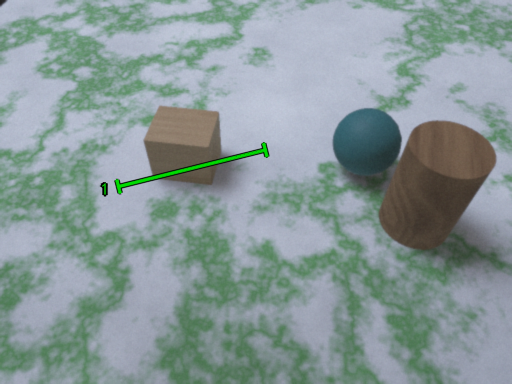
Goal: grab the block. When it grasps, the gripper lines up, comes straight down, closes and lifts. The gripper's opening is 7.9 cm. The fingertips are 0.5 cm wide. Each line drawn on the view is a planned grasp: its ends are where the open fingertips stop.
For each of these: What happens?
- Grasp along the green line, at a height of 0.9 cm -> It slips out as the fingers close.
